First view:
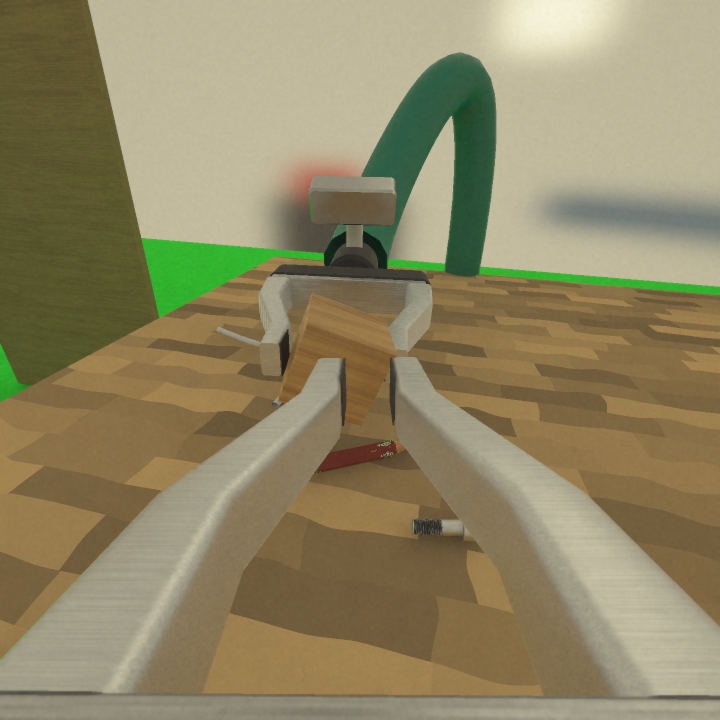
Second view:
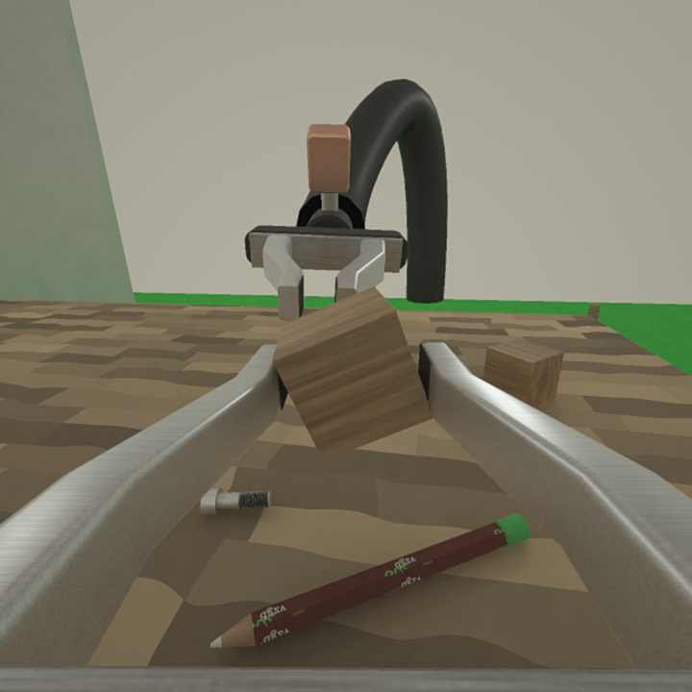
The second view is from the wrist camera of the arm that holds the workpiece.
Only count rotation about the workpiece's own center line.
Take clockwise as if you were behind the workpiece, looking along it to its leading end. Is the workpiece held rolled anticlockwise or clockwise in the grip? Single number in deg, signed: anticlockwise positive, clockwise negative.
20.6
